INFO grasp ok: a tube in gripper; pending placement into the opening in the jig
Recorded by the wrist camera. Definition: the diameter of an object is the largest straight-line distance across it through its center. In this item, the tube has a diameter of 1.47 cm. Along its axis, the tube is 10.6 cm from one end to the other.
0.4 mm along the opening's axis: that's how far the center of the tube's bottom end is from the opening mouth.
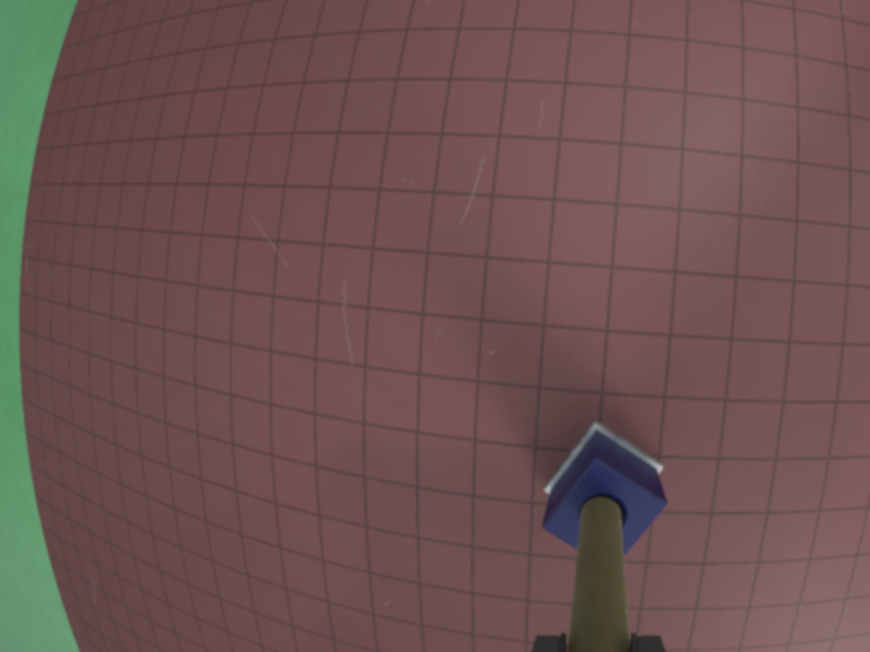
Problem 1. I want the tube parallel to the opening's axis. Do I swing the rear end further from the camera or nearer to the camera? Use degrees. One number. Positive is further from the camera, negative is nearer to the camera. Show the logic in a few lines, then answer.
If it were straight, the tube would be seen about 24° from end-on
It's seen about 26° from end-on
Its rear end leans 26 - 24 = 2° further from the camera, so its tip points nearer to the camera
Answer: -2
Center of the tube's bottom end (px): [600, 514]
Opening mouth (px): [603, 514]
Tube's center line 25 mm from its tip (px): [600, 547]
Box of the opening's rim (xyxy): [583, 496, 623, 532]
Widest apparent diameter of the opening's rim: 40 px
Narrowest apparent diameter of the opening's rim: 35 px
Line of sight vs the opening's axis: 24 degrees
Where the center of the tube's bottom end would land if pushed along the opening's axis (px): [600, 514]
